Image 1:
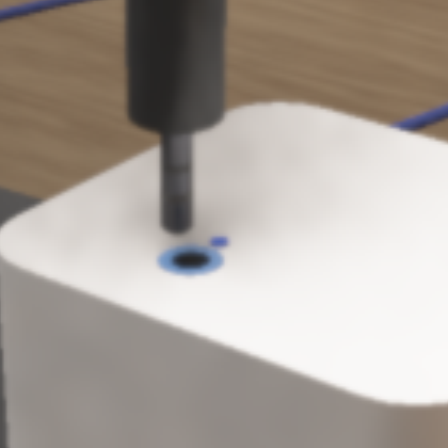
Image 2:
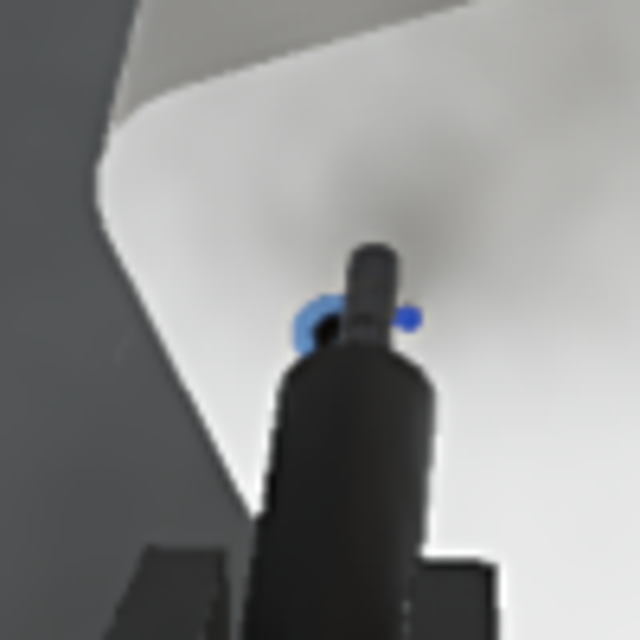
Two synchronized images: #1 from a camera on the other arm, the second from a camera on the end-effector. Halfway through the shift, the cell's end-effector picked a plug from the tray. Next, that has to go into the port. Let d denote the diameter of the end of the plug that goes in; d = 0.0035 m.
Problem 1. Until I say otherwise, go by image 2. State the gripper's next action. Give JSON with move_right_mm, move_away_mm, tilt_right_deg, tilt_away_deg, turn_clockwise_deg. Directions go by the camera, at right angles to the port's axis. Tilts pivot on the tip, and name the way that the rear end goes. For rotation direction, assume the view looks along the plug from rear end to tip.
{"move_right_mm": -1.8, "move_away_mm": 6.8, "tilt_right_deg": 2, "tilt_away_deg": -5, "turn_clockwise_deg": 0}

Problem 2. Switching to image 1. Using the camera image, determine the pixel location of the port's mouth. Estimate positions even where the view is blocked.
(190, 260)

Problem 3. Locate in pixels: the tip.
(176, 229)

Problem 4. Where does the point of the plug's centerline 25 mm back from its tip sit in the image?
(175, 13)

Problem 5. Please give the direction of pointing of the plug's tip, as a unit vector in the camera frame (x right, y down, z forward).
[-0.02, 0.86, 0.51]

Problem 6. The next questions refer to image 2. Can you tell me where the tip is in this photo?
(375, 257)

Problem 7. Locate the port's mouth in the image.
(341, 334)

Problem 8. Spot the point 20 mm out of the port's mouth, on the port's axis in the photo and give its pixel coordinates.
(324, 529)

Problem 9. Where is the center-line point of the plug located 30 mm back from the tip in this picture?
(334, 590)

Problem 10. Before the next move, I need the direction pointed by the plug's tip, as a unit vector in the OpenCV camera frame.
[0.05, -0.77, 0.64]

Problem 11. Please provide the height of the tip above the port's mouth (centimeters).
0.03 cm

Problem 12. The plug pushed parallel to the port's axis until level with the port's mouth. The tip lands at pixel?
(375, 255)

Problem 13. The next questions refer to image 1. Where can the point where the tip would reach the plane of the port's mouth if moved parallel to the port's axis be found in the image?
(176, 231)

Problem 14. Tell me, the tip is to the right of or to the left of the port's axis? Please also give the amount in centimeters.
left, 0.14 cm

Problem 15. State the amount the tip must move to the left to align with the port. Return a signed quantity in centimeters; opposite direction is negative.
-0.14
